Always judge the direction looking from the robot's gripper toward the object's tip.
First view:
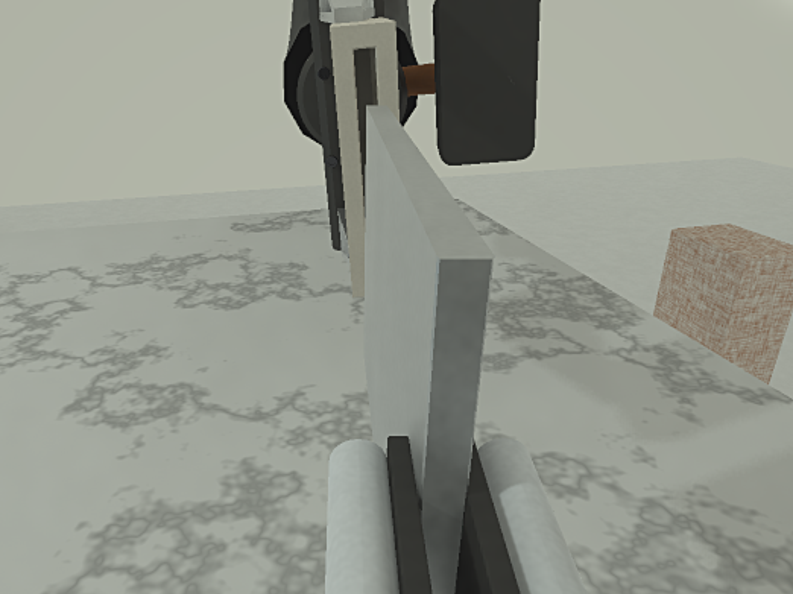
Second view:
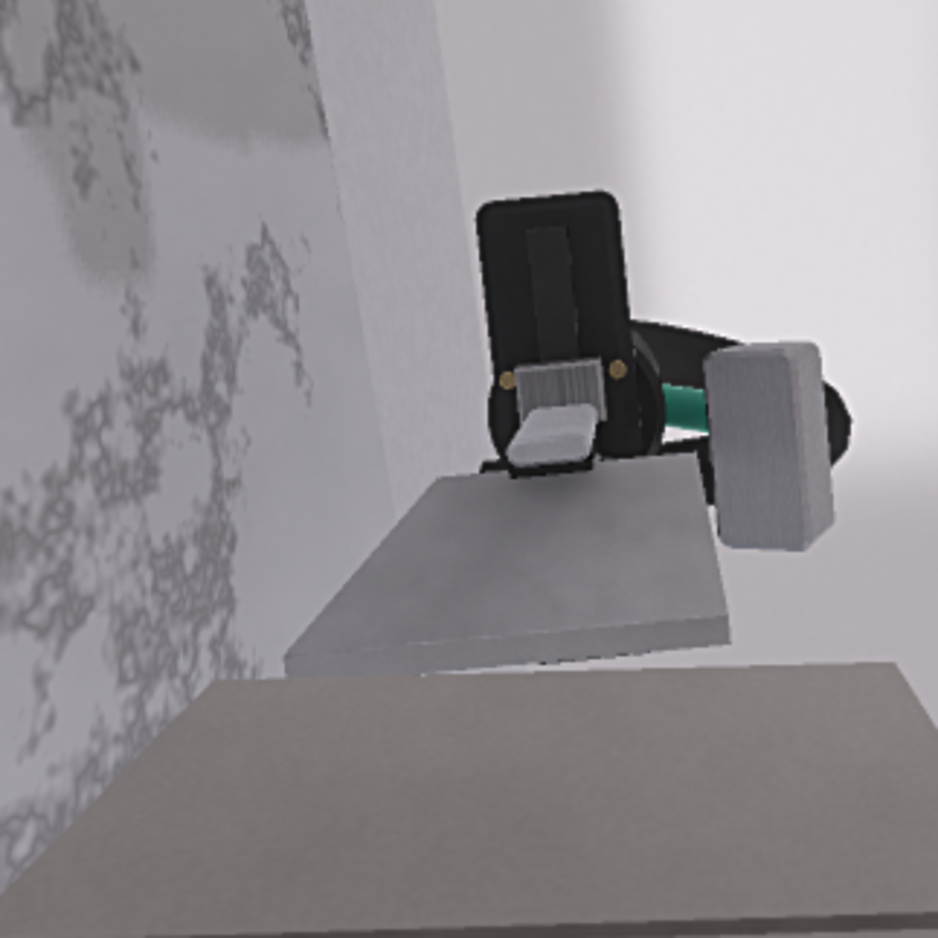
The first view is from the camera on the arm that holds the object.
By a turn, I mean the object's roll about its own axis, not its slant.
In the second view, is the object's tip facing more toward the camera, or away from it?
toward
